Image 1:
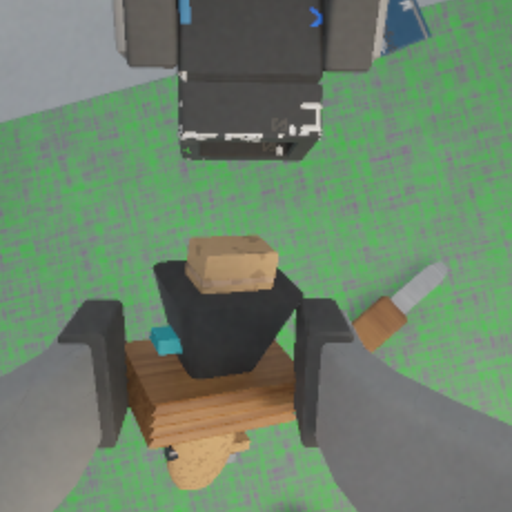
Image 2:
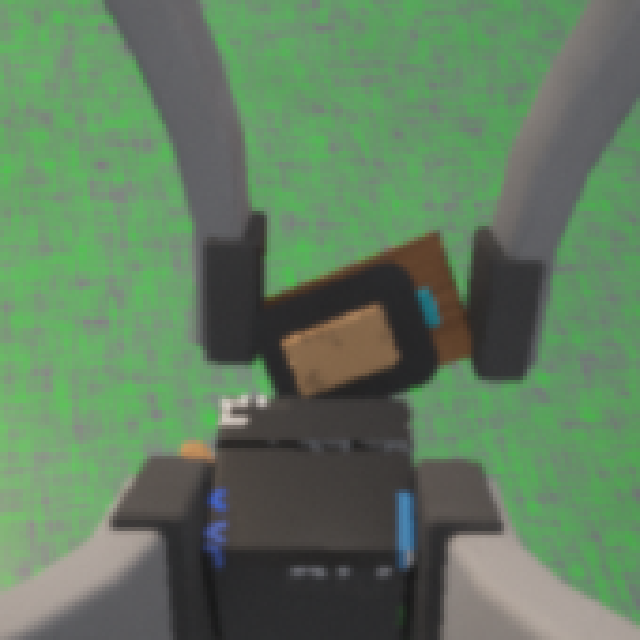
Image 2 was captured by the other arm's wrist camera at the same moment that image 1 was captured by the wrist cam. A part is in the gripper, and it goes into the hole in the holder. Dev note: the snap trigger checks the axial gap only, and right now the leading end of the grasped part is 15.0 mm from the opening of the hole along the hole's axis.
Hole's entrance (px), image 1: (246, 149)
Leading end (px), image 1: (234, 244)
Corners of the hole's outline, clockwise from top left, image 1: (202, 142), (295, 143), (286, 156), (201, 155)
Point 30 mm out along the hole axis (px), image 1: (246, 337)
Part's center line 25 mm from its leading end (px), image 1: (213, 371)
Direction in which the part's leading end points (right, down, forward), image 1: [0.16, -0.81, -0.57]
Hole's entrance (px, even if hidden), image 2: (317, 449)
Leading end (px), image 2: (337, 354)
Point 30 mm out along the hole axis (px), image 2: (324, 301)
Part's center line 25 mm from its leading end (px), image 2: (362, 328)
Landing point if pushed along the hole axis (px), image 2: (335, 434)
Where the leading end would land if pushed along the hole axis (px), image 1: (234, 146)

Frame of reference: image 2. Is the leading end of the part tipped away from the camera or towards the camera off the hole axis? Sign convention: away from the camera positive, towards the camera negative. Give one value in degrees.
-27

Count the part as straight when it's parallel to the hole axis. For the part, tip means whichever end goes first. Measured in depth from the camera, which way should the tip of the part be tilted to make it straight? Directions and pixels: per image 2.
Away from the camera

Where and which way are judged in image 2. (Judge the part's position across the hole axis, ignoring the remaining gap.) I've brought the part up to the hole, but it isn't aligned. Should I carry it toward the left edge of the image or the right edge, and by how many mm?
The left edge, 2 mm

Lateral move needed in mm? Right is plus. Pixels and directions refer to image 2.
-2 mm

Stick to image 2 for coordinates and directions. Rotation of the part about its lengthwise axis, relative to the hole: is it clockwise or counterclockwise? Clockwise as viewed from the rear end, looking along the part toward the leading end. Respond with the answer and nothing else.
Clockwise

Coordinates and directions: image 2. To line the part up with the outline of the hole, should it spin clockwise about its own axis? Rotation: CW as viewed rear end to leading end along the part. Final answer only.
No

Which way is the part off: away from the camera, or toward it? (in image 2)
toward

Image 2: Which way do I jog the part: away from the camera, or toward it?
away

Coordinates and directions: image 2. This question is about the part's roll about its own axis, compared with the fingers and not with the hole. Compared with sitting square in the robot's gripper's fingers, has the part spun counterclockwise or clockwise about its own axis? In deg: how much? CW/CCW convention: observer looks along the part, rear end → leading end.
Clockwise, 25 degrees

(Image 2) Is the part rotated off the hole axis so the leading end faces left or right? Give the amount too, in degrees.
Left, 8 degrees

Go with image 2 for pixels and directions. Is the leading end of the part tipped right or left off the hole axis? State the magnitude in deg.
Left, 8 degrees

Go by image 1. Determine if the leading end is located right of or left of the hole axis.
Left

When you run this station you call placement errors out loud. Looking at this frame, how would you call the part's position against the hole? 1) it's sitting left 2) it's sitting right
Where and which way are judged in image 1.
1
